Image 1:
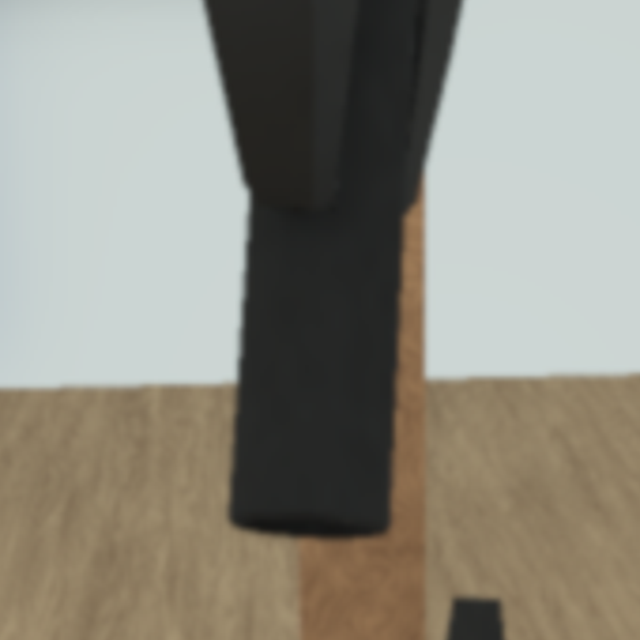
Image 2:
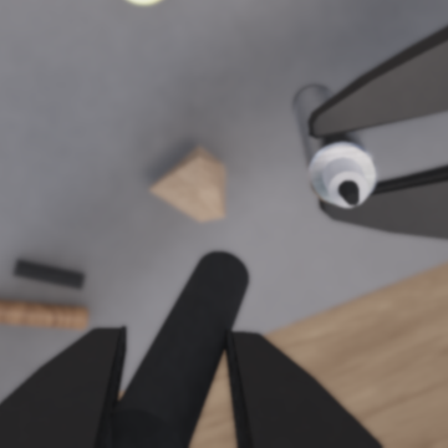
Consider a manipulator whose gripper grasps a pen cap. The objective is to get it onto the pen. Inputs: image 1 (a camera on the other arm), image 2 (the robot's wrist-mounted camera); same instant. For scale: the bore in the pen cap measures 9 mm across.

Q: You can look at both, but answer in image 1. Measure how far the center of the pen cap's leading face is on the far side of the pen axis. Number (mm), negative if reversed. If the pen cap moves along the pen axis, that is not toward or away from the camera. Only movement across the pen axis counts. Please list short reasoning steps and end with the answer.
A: Image 1: leading end at [309, 528], pen at [477, 598]
Image 2: leading end at [222, 275], pen at [352, 199]
Let g be the gap along the axis, d the offset away from image 1's camera, and s the offset to the right in image 1
s ≈ -9.9 mm
In image 1 it looks 4.2 mm out along the axis: 1.0 g + 0.05 d = 4.2
In image 2 it looks -28.4 mm across the axis (right is positive): -0.98 d + 0.19 s = -28.4
Solving: g = 2.8 mm, d = 27.1 mm
=> 27.1
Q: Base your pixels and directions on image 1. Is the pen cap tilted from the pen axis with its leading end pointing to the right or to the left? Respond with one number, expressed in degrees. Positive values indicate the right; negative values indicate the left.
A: -1
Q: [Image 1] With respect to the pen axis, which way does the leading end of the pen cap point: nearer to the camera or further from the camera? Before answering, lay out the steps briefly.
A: If it were straight, the pen cap would be seen about 89° from end-on
It's seen about 98° from end-on
Its back end leans 98 - 89 = 9° further from the camera, so its leading end points nearer to the camera
=> nearer
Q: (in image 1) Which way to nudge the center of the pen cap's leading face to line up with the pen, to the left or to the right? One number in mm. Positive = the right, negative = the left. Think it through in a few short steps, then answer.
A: Leading end at [309, 528], pen at [477, 598]
Gap along the axis ≈ 2.9 mm
Pushed straight on, it lands at [307, 572]
Its miss has a component of 167.7 px to the left
Scale that way ≈ 16.89 px/mm
Offset = 167.7 / 16.89 = 9.9 mm
=> 9.9
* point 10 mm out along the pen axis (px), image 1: [484, 405]
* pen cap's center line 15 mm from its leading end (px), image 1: [321, 312]
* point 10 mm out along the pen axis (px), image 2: [360, 219]
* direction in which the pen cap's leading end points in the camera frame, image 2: [0.32, -0.28, 0.91]
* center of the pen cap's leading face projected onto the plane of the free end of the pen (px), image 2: [223, 268]
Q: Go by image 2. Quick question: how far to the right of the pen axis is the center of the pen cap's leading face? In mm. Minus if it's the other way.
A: -25.6
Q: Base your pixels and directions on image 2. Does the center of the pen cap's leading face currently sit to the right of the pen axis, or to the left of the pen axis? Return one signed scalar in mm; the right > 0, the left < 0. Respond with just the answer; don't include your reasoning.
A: -25.6
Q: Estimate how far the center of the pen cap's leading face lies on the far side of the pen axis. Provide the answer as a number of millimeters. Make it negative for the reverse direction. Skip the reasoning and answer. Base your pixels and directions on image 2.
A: 13.2
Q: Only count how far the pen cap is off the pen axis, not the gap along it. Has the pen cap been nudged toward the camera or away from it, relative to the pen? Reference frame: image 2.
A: Away from it
